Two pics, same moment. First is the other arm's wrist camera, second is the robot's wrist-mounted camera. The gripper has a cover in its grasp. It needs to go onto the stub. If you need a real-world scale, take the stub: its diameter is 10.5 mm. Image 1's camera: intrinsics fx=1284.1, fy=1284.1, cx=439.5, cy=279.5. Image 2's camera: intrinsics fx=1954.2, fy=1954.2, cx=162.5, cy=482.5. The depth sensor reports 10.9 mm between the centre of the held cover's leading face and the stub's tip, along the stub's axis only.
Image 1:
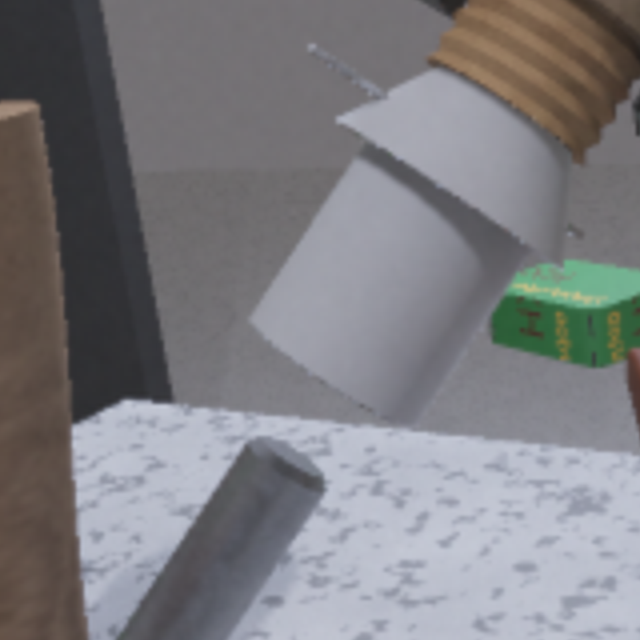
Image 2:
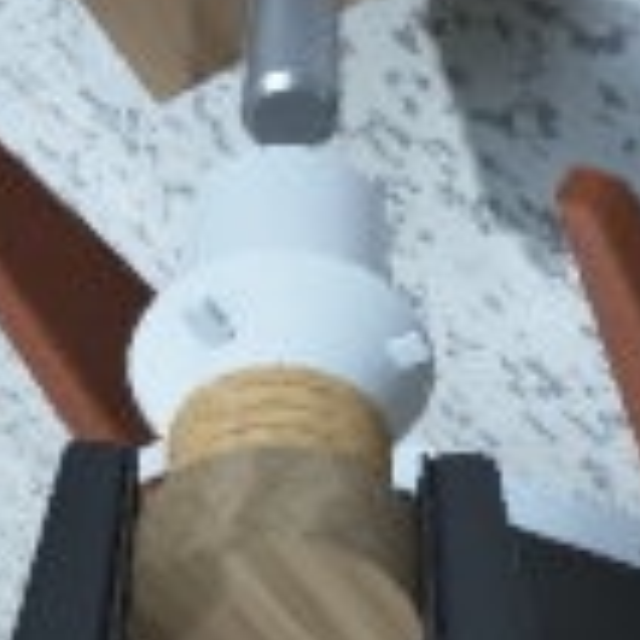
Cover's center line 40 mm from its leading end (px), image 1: [542, 56]
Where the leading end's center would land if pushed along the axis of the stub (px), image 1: [276, 458]
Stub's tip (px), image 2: [290, 120]
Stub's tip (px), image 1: [293, 456]
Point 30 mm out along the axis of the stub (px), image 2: [284, 300]
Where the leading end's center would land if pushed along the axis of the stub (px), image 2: [288, 168]
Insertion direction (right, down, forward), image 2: [0.07, -0.69, 0.72]
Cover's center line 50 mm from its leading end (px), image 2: [274, 587]

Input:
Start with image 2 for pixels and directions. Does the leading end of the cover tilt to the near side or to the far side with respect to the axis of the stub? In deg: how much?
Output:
0°

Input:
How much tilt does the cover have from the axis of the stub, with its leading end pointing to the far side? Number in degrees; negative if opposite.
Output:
0

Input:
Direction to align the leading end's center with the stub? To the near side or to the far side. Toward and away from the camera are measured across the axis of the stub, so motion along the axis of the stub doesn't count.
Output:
Near side

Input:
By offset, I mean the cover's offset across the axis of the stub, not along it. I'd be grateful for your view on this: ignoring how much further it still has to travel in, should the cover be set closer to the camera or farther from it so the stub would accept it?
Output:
closer
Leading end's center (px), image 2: [286, 229]
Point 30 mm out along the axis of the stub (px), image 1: [443, 229]
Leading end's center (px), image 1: [332, 373]
